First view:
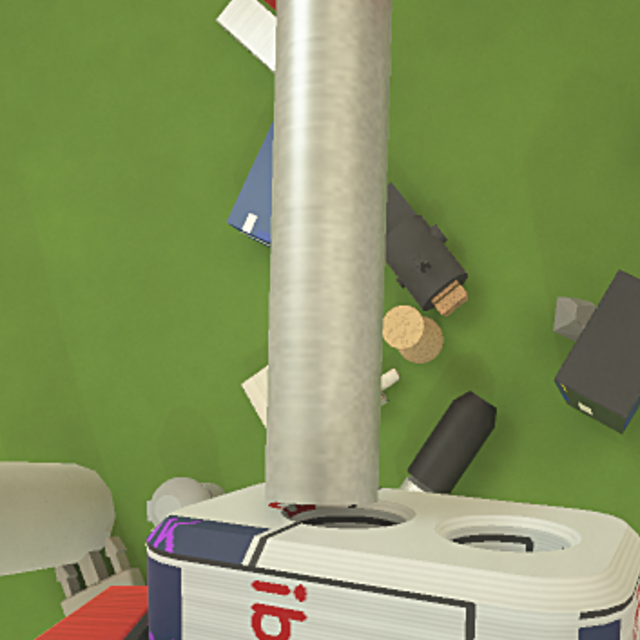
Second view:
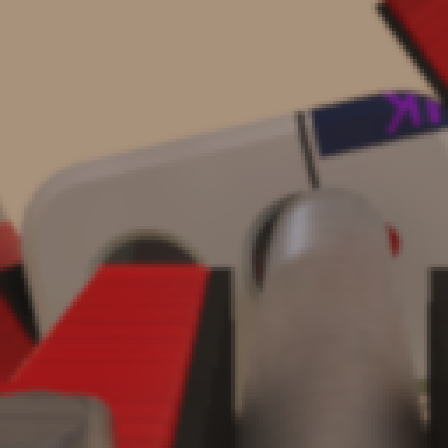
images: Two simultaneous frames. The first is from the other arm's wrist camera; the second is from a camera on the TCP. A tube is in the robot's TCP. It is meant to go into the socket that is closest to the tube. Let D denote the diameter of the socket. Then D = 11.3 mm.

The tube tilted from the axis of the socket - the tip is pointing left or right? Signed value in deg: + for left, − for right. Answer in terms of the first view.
+0.6

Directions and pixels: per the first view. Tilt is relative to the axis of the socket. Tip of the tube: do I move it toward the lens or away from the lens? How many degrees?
Away from the lens, 7.3°

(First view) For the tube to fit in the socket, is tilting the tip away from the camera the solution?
Yes

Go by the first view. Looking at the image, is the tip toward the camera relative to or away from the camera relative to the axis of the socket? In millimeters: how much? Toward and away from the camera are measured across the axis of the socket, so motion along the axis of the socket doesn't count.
toward, 0.1 mm
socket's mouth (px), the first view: x=348, y=511
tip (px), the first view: x=321, y=499
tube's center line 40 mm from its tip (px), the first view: x=332, y=79
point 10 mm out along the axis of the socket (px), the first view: x=350, y=409
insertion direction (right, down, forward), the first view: [-0.03, 0.99, 0.16]
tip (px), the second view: x=329, y=244
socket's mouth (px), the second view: x=310, y=262
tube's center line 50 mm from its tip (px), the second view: x=331, y=422
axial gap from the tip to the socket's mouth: 1.2 mm
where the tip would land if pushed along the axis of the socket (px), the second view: x=330, y=243
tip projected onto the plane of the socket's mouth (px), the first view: x=321, y=511

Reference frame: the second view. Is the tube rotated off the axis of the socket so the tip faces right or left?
left

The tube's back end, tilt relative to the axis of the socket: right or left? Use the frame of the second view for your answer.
right
